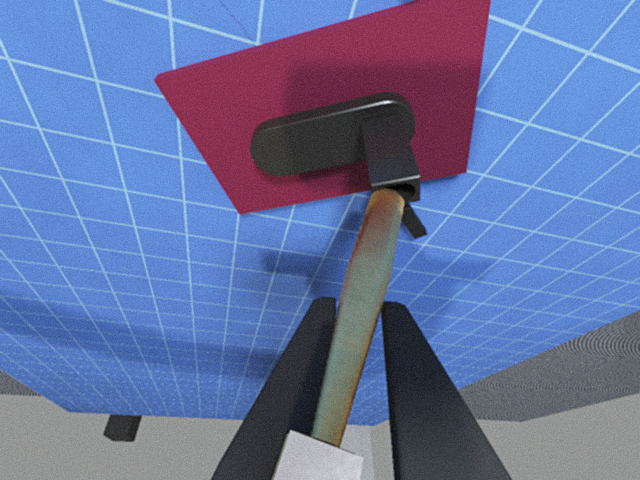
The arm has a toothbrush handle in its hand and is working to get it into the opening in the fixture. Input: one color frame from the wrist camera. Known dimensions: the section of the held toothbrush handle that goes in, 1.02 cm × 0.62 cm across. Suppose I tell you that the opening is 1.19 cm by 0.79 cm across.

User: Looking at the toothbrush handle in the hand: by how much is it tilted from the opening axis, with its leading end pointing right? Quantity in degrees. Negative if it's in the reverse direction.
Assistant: 13
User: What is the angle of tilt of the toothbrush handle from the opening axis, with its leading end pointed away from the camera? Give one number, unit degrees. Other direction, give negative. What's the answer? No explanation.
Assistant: 15
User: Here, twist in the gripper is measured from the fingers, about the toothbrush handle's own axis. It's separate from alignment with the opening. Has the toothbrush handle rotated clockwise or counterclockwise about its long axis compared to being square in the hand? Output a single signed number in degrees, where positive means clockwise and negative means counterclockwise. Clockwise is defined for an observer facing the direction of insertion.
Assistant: 2
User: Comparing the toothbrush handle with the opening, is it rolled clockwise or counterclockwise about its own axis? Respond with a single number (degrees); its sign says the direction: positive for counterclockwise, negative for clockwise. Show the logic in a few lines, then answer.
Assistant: Across its leading end, its midline runs from (379, 192) to (398, 196)
Matched to the opening, that would run from (378, 194) to (398, 194)
So it's rolled about 18° clockwise
Final answer: -18
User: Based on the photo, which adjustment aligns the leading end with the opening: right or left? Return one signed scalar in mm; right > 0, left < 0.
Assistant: 2.4
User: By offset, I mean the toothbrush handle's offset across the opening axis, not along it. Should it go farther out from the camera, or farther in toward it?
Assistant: Farther out from the camera, 2.6 mm.
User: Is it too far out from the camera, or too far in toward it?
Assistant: Too far in toward the camera, 2.6 mm.
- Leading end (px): (388, 194)
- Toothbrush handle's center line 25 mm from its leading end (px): (375, 245)
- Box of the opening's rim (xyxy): [377, 183, 415, 203]
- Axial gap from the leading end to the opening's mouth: 2.2 mm
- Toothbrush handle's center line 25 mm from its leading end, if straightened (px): (402, 259)
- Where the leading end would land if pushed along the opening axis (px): (387, 189)
